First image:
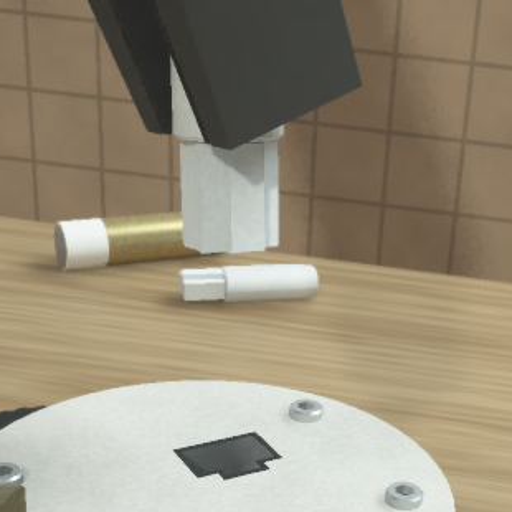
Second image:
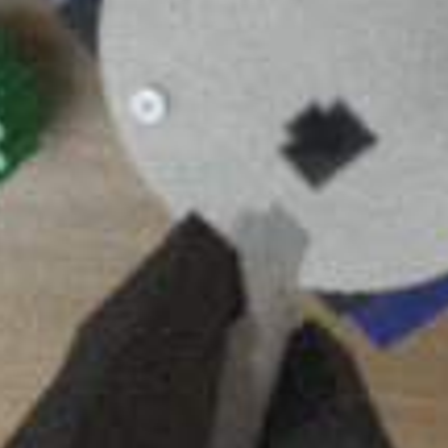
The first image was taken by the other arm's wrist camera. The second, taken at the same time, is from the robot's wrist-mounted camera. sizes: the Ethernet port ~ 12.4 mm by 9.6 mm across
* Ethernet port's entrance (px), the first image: (227, 454)
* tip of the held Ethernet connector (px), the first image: (230, 246)
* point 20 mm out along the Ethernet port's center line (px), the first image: (229, 335)
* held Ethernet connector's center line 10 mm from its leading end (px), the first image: (229, 175)
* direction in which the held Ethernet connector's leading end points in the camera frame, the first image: [-0.03, 0.95, 0.31]
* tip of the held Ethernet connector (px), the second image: (264, 240)
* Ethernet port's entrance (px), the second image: (327, 145)
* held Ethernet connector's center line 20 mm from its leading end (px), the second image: (231, 331)
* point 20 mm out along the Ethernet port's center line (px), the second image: (292, 198)
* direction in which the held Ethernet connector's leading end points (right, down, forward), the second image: [0.26, -0.63, 0.74]
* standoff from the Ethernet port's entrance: 33.8 mm
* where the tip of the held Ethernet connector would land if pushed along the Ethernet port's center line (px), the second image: (327, 145)
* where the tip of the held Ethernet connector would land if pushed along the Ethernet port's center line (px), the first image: (226, 454)

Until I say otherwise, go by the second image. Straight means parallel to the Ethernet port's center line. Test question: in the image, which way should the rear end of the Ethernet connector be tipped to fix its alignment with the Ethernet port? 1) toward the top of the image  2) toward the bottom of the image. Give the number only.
1

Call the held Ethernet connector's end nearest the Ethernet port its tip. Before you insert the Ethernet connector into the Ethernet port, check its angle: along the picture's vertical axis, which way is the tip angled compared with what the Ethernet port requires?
Up

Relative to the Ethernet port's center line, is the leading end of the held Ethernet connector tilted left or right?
left

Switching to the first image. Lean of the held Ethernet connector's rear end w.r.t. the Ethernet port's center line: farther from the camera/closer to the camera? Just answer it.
farther

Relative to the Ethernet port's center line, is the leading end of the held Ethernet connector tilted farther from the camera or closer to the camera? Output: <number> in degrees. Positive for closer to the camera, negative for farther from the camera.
9

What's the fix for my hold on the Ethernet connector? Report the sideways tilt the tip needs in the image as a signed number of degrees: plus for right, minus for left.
-2°

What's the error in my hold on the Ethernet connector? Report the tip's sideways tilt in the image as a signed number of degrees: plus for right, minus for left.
2°
